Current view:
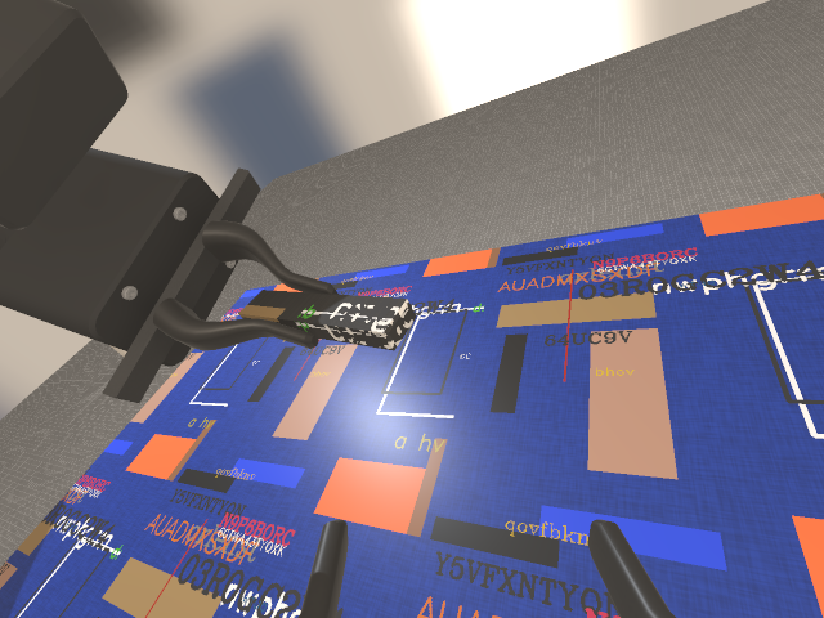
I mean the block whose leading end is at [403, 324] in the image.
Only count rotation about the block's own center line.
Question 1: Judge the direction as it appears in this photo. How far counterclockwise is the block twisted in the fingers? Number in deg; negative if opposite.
-19
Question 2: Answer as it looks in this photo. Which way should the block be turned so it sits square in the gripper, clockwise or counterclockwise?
counterclockwise
